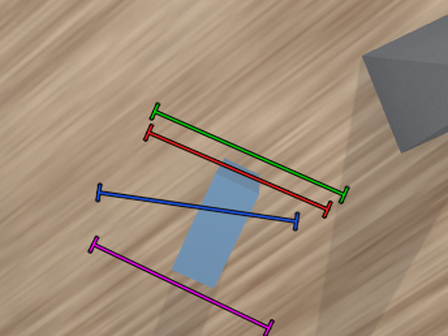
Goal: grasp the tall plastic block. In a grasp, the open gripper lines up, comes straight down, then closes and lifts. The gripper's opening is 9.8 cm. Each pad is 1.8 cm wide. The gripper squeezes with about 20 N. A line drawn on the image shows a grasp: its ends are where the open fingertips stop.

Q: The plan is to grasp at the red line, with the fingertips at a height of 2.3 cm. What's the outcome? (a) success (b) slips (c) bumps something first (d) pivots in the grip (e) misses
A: a
